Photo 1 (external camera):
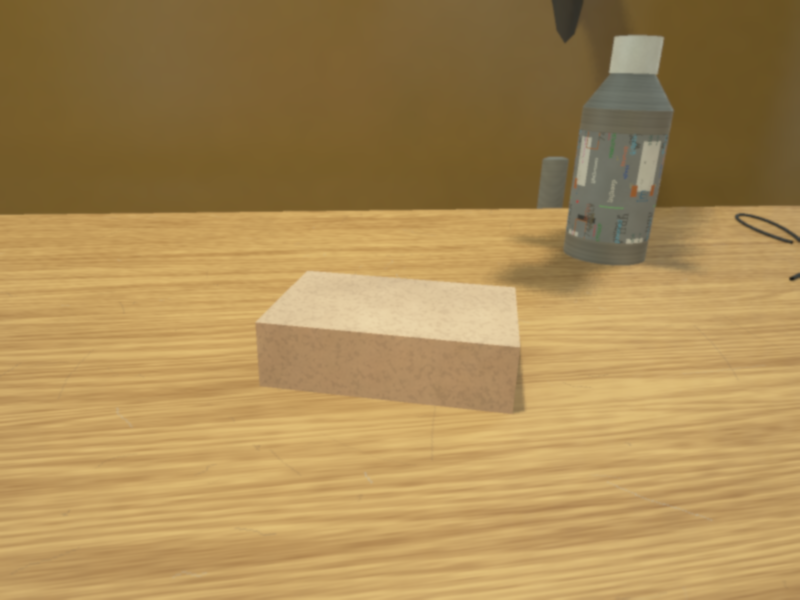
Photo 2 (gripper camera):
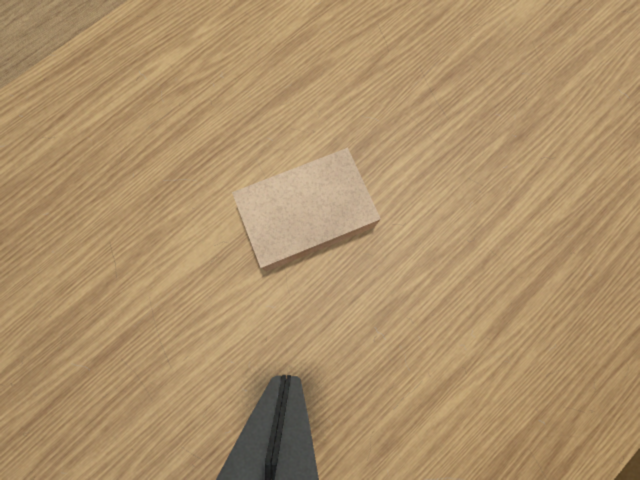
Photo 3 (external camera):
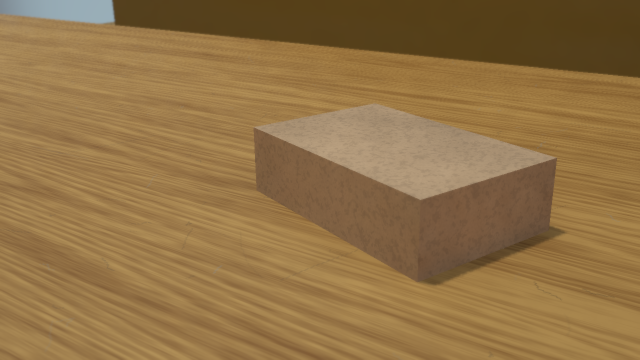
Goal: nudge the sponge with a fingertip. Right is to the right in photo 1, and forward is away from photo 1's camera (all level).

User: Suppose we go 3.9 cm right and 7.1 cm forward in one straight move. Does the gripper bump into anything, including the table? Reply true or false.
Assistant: false
